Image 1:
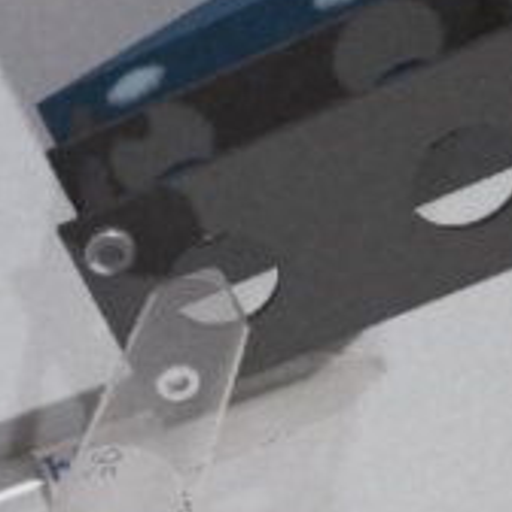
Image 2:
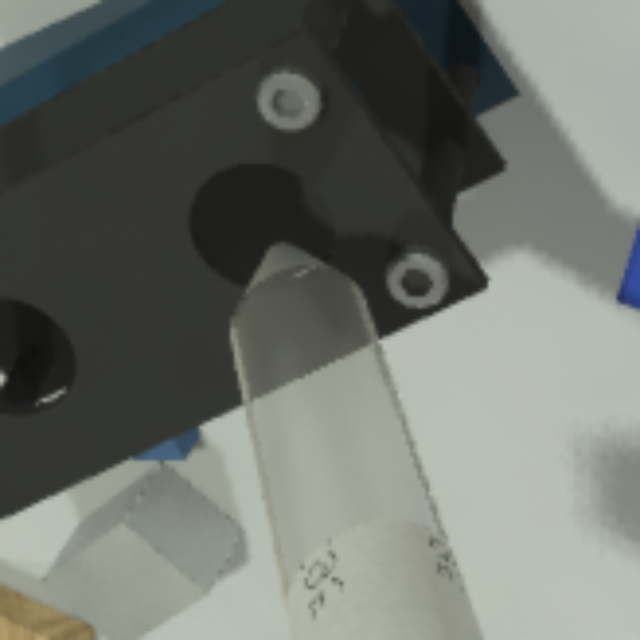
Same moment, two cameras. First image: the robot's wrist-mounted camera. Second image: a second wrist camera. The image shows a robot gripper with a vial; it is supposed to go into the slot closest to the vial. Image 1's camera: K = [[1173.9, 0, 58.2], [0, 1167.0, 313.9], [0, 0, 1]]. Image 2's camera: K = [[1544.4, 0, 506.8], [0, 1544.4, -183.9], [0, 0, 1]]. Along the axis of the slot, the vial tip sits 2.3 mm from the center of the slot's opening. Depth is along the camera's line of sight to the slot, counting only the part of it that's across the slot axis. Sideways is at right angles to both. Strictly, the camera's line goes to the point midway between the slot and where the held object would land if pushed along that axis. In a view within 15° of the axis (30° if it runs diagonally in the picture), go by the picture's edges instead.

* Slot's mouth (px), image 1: x=224, y=283
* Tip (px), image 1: x=212, y=278
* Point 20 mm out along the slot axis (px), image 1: x=254, y=364
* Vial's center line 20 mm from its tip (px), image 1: x=183, y=354
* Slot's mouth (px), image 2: x=261, y=228
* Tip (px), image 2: x=281, y=256
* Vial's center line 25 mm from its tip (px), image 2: x=321, y=404
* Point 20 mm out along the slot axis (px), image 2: x=214, y=345
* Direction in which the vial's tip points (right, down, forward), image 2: [-0.29, -0.29, 0.91]
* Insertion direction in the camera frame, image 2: [0.08, -0.32, 0.94]
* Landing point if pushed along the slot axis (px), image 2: x=285, y=244
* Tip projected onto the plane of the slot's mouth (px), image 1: x=209, y=270
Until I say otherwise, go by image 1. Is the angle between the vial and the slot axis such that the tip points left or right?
Right
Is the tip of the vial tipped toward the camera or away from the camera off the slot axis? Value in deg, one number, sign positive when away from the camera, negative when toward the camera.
9.2
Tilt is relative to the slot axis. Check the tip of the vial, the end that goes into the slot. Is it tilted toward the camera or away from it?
Away from it
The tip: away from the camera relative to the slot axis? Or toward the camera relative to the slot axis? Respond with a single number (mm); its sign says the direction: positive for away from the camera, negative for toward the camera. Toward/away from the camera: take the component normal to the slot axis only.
-3.0
